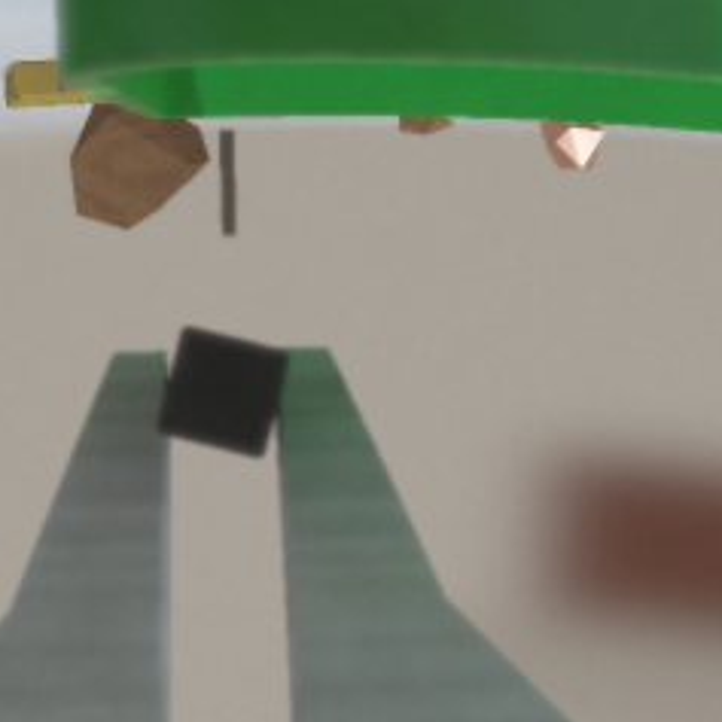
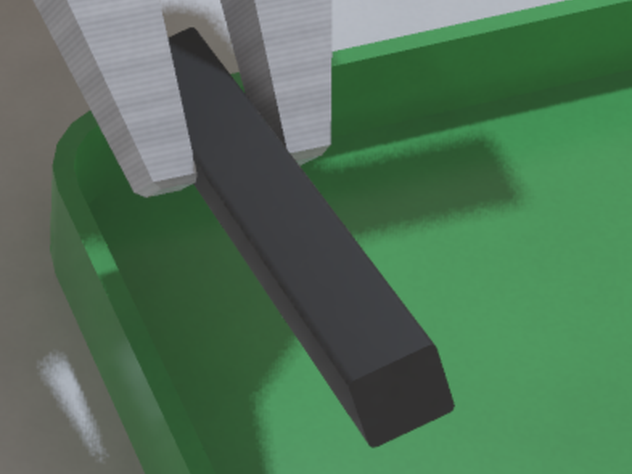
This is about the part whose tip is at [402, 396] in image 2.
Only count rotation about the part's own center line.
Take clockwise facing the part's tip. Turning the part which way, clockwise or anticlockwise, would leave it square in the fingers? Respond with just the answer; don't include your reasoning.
clockwise
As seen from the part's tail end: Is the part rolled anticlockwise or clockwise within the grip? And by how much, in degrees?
16 degrees clockwise
